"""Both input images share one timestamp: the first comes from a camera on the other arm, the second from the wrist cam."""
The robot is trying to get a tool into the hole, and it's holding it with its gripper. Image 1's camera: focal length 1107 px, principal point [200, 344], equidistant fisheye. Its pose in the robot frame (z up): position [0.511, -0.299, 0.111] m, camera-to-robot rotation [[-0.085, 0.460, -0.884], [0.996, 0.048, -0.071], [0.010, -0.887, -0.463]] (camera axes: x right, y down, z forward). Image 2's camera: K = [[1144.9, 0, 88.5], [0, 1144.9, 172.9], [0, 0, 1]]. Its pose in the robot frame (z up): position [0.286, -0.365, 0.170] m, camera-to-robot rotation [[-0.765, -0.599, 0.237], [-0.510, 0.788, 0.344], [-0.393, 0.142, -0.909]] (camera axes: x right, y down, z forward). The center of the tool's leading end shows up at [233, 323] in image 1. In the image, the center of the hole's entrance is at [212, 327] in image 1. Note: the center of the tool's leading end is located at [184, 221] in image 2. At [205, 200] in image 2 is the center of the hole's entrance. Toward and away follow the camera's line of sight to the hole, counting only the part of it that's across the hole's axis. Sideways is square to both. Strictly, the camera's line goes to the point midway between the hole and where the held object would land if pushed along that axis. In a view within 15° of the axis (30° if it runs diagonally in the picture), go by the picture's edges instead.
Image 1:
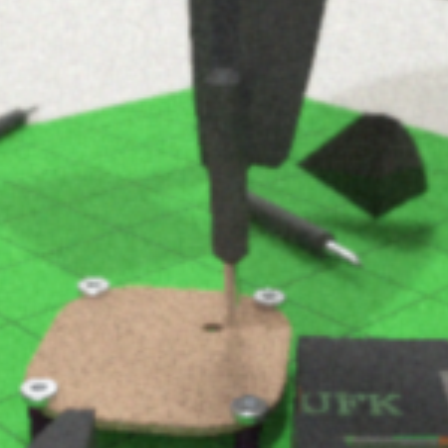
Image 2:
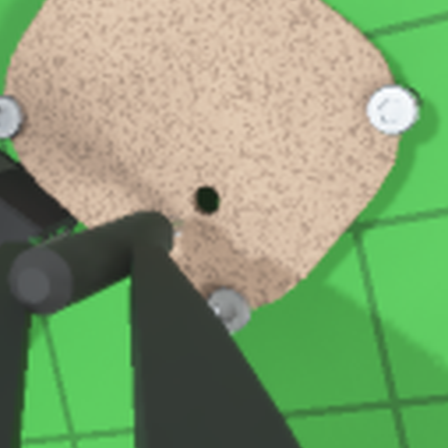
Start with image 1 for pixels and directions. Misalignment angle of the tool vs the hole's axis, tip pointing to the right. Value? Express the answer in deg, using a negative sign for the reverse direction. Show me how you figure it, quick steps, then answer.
Tip at [233, 323]
50 mm back along its center line: [224, 83]
If it were straight, that would be at [238, 82]
The difference has a component of 14.8 px to the left
At about 5.43 px/mm, that's 14.8 / 5.43 = 2.7 mm
Its tail end leans asin(2.7 / 50) = 3° that way, so its tip points to the right
Answer: 3
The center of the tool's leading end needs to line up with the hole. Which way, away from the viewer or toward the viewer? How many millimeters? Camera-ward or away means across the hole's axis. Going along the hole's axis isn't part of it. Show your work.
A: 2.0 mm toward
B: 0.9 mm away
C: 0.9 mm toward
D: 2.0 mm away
Image 1: tip at [233, 323], hole at [212, 327]
Image 2: tip at [184, 221], hole at [205, 200]
Let g be the gap along the axis, d the offset away from image 1's camera, and s the offset to the right in image 1
s ≈ 4.2 mm
In image 1 it looks 1.0 mm out along the axis: 0.89 g + 0.45 d = 1.0
In image 2 it looks 1.2 mm across the axis (down is positive): 0.88 d + 0.47 s = 1.2
Solving: g = 1.6 mm, d = -0.9 mm
Answer: B
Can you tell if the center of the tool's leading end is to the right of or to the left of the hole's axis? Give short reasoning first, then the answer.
Tip at [233, 323], hole at [212, 327]
Gap along the axis ≈ 1.5 mm
Pushed straight in, it lands at [233, 329]
Its miss has a component of 20.6 px to the right
Scale that way ≈ 4.93 px/mm
Offset = 20.6 / 4.93 = 4.2 mm
Answer: right
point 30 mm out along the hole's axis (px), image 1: [214, 188]
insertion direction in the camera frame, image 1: [-0.01, 0.89, 0.46]
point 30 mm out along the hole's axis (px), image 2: [133, 240]
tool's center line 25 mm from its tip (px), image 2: [124, 246]
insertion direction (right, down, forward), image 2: [0.39, -0.14, 0.91]
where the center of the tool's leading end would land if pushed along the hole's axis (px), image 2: [187, 220]
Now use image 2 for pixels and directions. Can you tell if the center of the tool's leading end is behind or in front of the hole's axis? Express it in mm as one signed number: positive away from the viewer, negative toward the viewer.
4.1
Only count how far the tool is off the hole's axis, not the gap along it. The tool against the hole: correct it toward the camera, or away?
toward the camera
